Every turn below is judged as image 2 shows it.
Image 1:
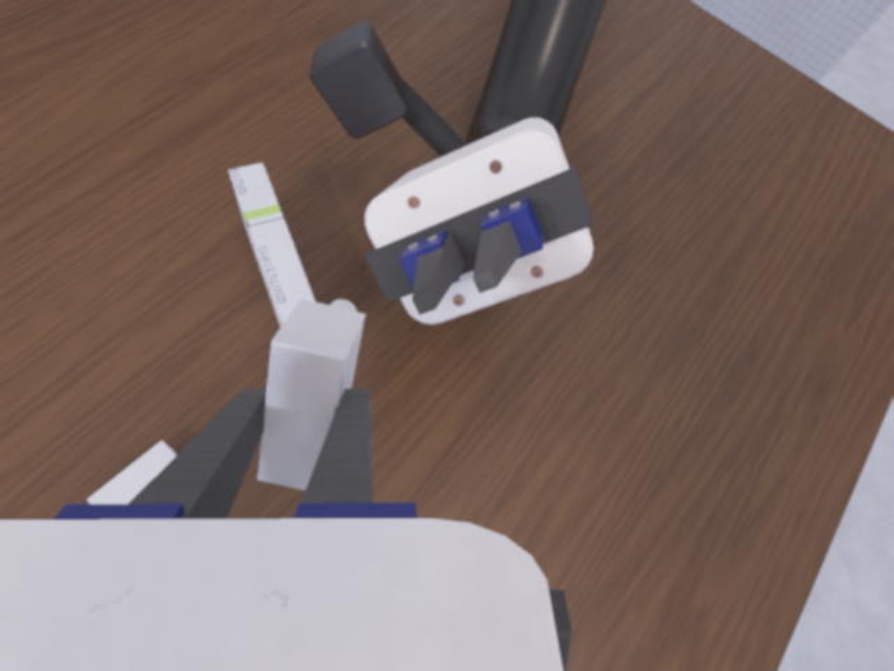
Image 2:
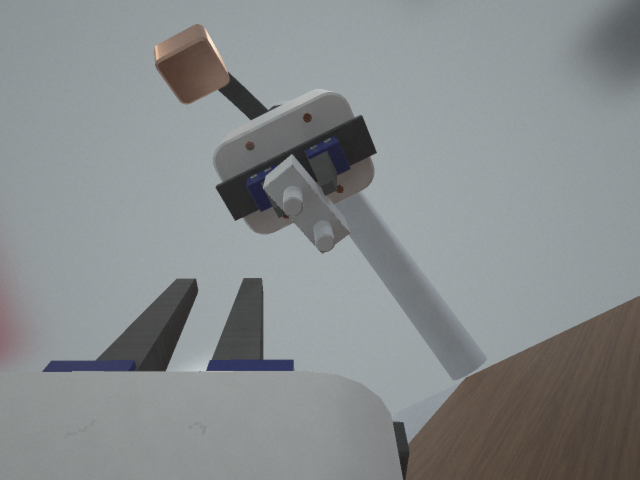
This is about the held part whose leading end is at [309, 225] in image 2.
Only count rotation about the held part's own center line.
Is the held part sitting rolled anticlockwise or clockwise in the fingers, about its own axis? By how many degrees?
Anticlockwise, 14°
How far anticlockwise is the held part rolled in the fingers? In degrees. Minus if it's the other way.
14
